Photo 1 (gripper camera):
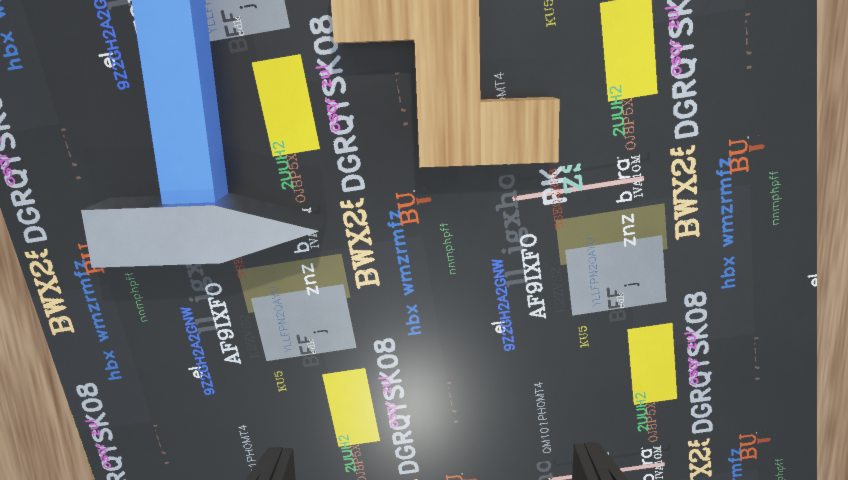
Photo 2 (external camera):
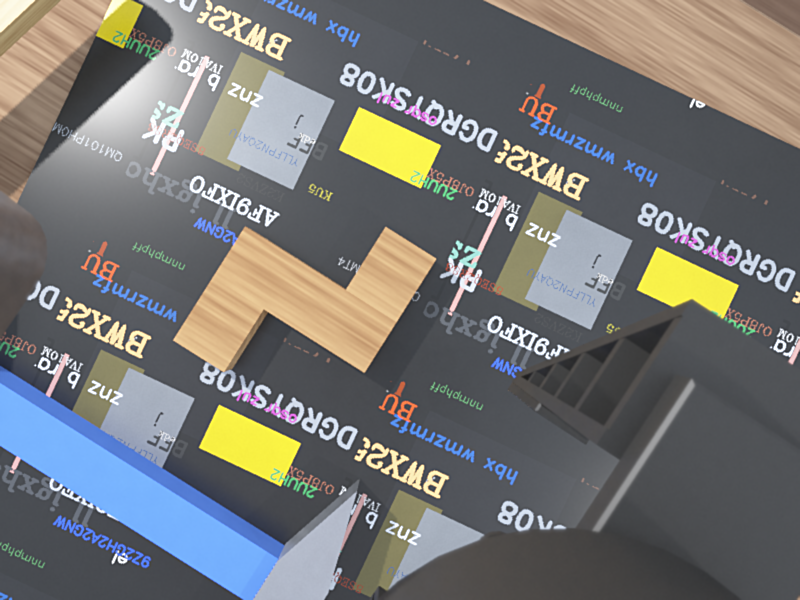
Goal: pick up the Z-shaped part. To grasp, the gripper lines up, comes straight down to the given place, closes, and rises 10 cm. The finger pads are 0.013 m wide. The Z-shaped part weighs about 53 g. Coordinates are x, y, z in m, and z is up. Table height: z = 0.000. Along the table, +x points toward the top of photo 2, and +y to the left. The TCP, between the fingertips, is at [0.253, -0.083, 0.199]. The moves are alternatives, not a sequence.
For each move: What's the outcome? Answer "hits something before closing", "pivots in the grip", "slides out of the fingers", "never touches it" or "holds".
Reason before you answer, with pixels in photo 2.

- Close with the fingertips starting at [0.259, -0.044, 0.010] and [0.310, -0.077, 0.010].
Open fingertips: [354, 393] and [421, 290]
Their height above the table: 0.010 m
Way in: a finger hits the Z-shaped part at [414, 280].
Answer: hits something before closing

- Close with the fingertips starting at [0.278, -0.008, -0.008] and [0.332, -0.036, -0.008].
Open fingertips: [286, 353] and [340, 248]
Their height above the table: -0.008 m
Way in: a finger hits the table at [350, 252].
Answer: hits something before closing

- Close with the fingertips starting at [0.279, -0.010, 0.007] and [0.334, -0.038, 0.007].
Open fingertips: [286, 352] and [342, 244]
Their height above the table: 0.007 m
Way in: clear.
The fingers overlap it by 0.012 m from their tips.
Width at the pads: 0.029 m
Once gripped, the pads press on it head-on.
Weight: about 53 g
Center of mass: [307, 299], 0.003 m horizontally from the middle of where it's gripped
The pads can hold that.
Answer: holds

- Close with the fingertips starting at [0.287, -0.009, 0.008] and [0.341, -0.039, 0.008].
Open fingertips: [285, 336] and [343, 229]
Their height above the table: 0.008 m
Way in: clear.
The fingers overlap it by 0.011 m from their tips.
Width at the pads: 0.029 m
Once gripped, the pads press on it head-on.
Weight: about 53 g
Center of mass: [307, 299], 0.001 m horizontally from the middle of where it's gripped
The pads can hold that.
Answer: holds

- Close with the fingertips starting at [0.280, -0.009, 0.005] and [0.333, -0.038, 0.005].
Open fingertips: [285, 351] and [343, 245]
Their height above the table: 0.005 m
Way in: clear.
The fingers overlap it by 0.014 m from their tips.
Width at the pads: 0.029 m
Once gripped, the pads press on it head-on.
Weight: about 53 g
Center of mass: [307, 299], 0.002 m horizontally from the middle of where it's gripped
The pads can hold that.
Answer: holds

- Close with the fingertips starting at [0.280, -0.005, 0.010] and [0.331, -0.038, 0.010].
Open fingertips: [276, 352] and [341, 248]
Their height above the table: 0.010 m
Way in: clear.
The fingers overlap it by 0.009 m from their tips.
Width at the pads: 0.028 m
Once gripped, the pads press on it head-on.
Weight: about 53 g
Center of mass: [307, 299], 0.001 m horizontally from the middle of where it's gripped
The pads can hold that.
Answer: holds
